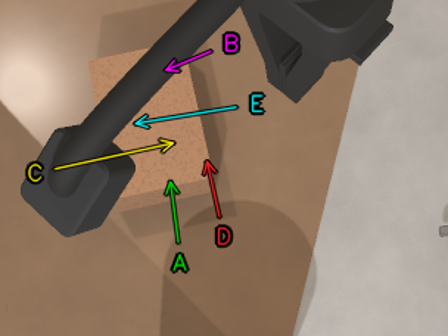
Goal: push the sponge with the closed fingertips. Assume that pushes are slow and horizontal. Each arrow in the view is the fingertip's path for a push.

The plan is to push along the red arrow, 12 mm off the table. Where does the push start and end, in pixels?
From (219, 216) to (207, 161)

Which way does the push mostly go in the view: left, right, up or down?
up

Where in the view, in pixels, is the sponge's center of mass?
(151, 125)

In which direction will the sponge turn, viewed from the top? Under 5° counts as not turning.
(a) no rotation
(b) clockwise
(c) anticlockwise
c
